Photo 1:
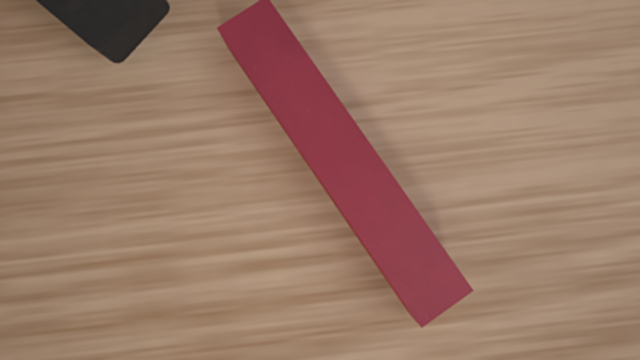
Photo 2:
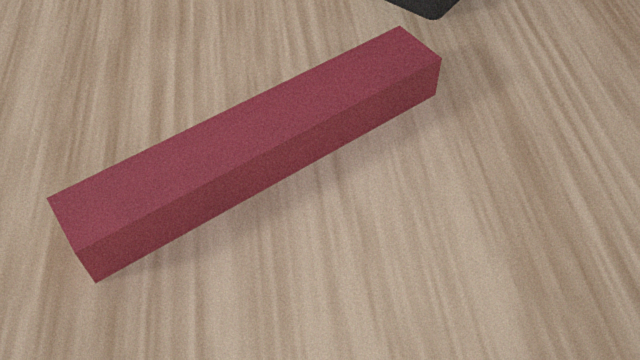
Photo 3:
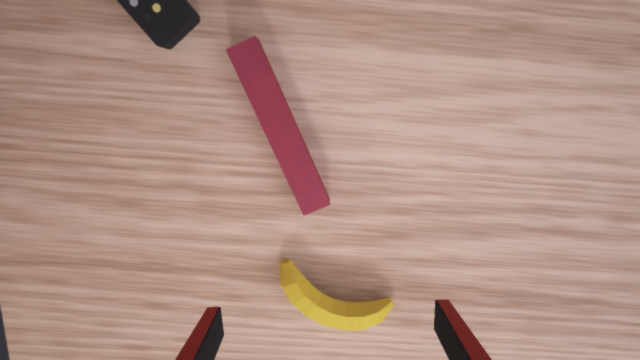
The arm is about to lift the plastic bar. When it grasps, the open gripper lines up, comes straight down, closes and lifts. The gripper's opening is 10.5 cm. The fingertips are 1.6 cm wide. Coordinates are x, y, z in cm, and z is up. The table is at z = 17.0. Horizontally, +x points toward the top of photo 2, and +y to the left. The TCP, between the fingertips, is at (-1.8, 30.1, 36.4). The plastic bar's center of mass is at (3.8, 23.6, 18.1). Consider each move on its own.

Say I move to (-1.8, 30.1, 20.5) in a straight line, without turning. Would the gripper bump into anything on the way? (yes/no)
no

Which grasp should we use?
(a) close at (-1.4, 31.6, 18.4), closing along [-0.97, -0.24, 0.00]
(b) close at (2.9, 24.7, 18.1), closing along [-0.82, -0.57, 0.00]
(b)

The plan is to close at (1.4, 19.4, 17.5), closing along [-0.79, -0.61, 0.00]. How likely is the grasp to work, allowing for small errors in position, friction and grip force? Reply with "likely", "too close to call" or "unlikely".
unlikely
